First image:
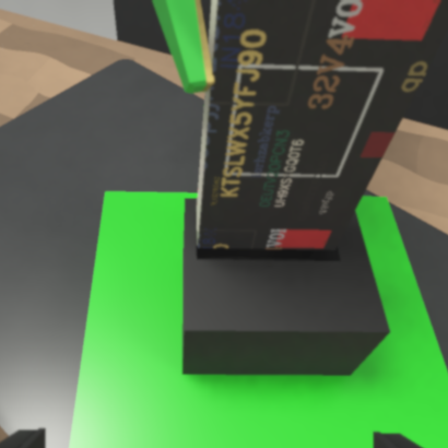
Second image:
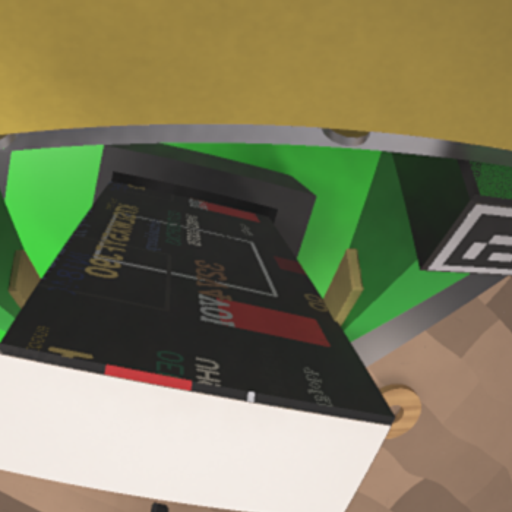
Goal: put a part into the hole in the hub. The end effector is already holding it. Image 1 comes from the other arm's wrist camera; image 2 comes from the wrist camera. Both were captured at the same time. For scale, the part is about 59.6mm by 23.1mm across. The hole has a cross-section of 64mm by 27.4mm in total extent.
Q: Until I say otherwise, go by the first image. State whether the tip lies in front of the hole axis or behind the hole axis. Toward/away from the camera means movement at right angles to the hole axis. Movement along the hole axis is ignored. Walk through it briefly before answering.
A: The first image: tip at x=263, y=229, hole at x=265, y=235
The second image: tip at x=183, y=227, hole at x=188, y=223
Let g be the gap along the axis, d the offset away from the first image's camera, and s the offset to the right in the first image
s ≈ -1.7 mm
In the first image it looks 2.3 mm out along the axis: 0.64 g + 0.77 d = 2.3
In the second image it looks 1.3 mm out along the axis: 0.25 g - 0.8 d + 0.54 s = 1.3
Solving: g = 5.0 mm, d = -1.2 mm
Answer: in front
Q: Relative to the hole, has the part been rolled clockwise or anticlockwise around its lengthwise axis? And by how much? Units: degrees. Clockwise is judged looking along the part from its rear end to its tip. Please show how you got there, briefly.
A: Across its tip, its midline runs from x=198, y=228 to x=328, y=230
Matched to the hole, that would run from x=198, y=228 to x=328, y=230
So it's rolled about 0°
Answer: 0°
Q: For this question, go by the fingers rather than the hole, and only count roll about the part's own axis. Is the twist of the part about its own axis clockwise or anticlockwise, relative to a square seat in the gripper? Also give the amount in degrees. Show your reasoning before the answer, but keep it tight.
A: Across its tip, its midline runs from x=198, y=228 to x=328, y=230
Square in the fingers, that would run from x=200, y=241 to x=323, y=218
So it's rolled about 14° clockwise
Answer: clockwise, 14°
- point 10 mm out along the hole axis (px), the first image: x=269, y=221
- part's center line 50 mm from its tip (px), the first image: x=287, y=141
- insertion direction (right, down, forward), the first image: [-0.03, 0.57, 0.82]
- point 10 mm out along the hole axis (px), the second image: x=188, y=230
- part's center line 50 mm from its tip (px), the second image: x=184, y=272
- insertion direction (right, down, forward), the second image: [-0.04, -0.47, 0.88]
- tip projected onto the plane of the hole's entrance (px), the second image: x=183, y=223
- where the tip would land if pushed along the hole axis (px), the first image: x=261, y=236
